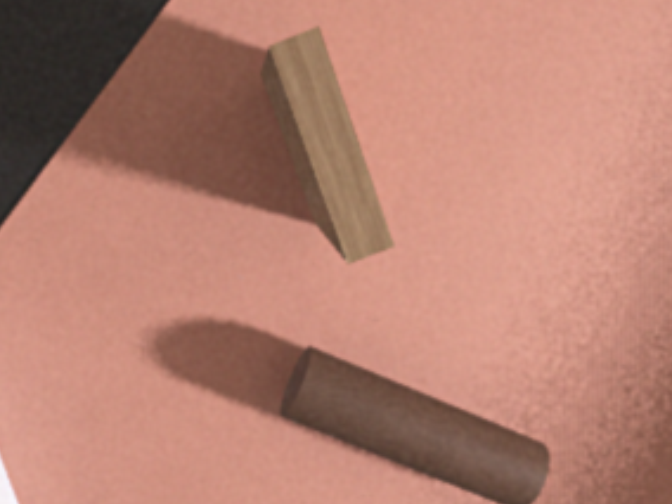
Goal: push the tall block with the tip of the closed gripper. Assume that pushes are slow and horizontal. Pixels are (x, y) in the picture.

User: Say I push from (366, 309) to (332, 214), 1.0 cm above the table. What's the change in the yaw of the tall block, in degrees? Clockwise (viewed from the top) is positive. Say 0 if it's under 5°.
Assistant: 0

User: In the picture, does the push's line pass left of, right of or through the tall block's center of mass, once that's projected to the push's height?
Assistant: Through it

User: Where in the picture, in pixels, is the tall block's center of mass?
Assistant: (317, 146)

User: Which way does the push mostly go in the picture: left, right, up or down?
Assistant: up
